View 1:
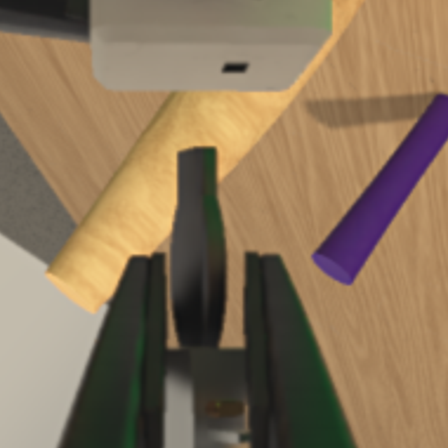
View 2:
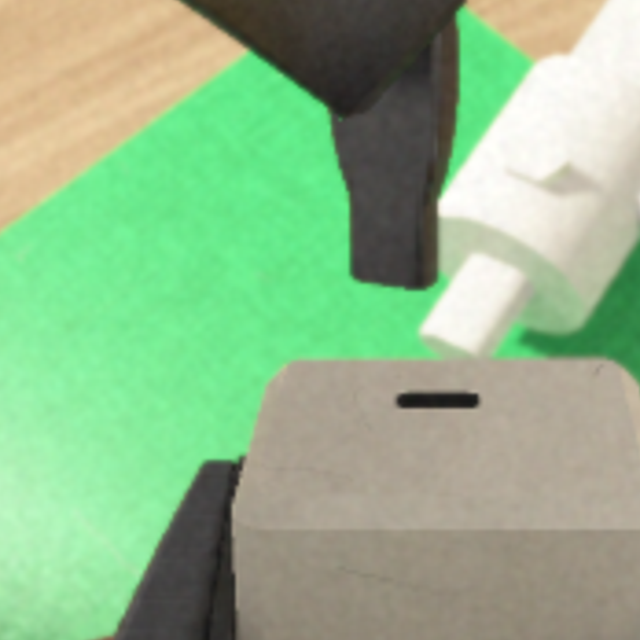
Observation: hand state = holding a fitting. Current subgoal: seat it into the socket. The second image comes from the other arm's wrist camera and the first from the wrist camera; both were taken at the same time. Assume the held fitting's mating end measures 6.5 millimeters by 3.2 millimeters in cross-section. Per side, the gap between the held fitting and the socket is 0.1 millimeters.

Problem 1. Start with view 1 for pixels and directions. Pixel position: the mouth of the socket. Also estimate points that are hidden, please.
(235, 68)

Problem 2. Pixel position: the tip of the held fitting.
(196, 149)

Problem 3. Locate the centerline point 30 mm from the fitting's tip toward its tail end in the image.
(199, 385)

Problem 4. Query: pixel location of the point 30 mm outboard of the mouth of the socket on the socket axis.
(238, 292)

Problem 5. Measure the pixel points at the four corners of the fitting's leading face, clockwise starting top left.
(173, 152), (199, 144), (220, 146), (194, 153)

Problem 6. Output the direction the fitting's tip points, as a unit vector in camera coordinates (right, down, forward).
[-0.01, -0.99, 0.16]

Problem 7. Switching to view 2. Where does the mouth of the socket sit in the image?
(437, 400)

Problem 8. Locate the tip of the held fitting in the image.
(394, 280)

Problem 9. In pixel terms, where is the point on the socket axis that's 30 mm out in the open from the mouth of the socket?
(436, 14)

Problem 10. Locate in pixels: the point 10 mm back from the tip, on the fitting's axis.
(393, 146)

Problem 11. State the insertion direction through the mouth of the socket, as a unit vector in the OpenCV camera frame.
[0.00, 0.93, 0.36]

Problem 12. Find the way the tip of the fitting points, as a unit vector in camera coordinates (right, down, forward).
[0.00, 0.93, 0.36]

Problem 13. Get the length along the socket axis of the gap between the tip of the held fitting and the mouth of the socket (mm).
12 mm

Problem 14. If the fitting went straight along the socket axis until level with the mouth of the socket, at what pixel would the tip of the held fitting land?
(396, 427)

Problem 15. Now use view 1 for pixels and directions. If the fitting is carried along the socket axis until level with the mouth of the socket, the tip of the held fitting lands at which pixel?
(195, 62)

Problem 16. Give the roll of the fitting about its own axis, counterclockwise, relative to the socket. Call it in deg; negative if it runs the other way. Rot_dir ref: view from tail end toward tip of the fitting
-26

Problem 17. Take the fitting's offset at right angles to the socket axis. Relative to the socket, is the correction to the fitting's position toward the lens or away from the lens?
Away from the lens

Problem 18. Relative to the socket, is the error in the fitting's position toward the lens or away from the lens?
Toward the lens

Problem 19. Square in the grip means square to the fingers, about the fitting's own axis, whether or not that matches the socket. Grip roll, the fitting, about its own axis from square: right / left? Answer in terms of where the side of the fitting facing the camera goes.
right
